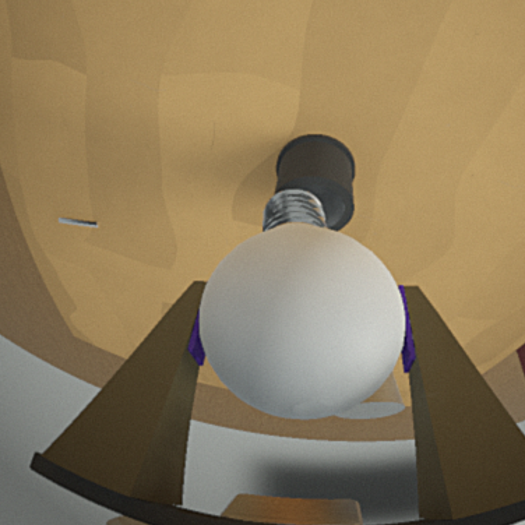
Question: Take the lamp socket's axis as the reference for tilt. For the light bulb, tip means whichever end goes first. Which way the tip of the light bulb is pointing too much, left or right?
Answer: It points too much to the left.
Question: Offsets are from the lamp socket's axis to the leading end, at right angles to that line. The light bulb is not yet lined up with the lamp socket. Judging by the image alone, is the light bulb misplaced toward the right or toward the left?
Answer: Toward the left
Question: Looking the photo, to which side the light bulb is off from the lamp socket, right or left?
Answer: Left
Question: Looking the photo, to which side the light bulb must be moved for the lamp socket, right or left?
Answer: Right
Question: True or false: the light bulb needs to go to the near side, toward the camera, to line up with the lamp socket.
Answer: True
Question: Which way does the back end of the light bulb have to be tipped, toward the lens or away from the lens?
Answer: Away from the lens
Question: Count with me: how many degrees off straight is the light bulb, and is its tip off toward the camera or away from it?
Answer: 10.8 degrees, away from the camera.
